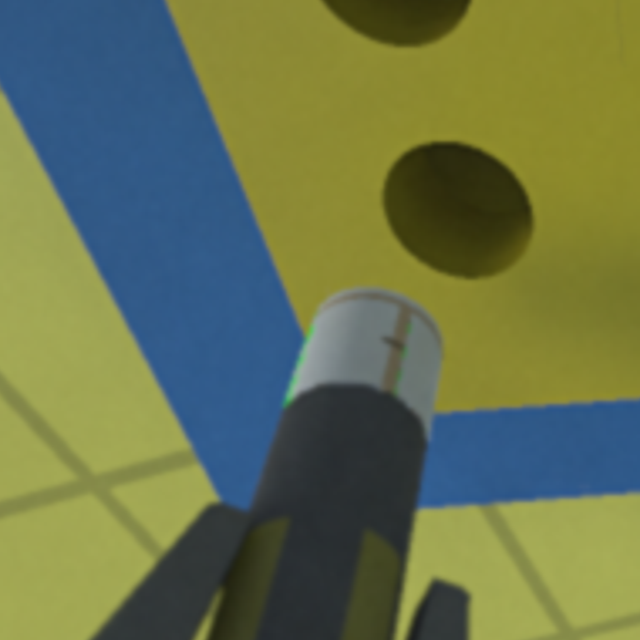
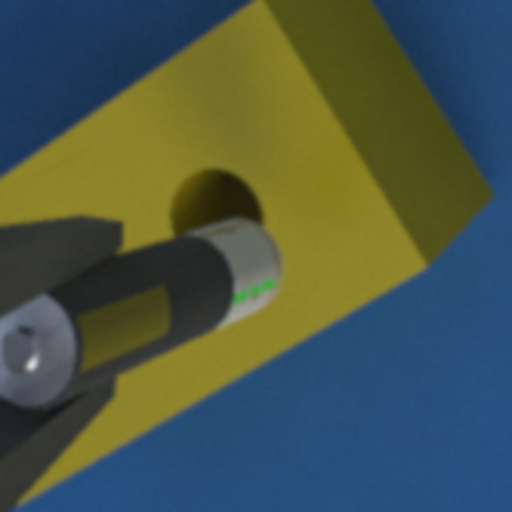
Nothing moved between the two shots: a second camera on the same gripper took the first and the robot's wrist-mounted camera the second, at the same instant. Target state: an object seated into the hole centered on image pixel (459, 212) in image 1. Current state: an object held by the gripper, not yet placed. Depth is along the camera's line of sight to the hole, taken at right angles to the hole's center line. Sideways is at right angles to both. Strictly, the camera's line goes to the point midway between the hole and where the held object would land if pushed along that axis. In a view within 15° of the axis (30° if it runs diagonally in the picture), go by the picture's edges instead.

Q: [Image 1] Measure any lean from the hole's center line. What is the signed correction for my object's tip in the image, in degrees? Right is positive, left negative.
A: 7°

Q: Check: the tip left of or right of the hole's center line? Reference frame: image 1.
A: Left

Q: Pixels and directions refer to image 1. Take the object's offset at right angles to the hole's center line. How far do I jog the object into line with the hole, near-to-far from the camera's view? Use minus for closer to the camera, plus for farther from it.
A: -9 mm

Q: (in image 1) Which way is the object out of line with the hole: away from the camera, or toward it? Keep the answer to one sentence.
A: It is out of line away from the camera.
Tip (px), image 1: (379, 338)
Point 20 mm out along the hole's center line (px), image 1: (403, 322)
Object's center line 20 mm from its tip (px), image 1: (341, 492)
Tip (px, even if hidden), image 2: (242, 265)
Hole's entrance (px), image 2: (216, 220)
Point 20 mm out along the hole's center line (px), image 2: (140, 264)
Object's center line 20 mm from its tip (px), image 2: (161, 296)
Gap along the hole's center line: 1.1 cm
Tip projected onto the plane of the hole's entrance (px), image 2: (278, 239)
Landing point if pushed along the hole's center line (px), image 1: (411, 278)

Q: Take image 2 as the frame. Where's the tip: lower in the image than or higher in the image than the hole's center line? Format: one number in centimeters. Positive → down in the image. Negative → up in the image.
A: 0.2

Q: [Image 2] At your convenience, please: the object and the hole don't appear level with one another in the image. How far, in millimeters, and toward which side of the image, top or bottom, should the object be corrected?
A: Toward the top, 2 mm

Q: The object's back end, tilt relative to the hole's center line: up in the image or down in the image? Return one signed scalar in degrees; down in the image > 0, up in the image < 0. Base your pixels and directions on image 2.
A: -7

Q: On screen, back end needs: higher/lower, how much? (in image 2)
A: Lower, 7°
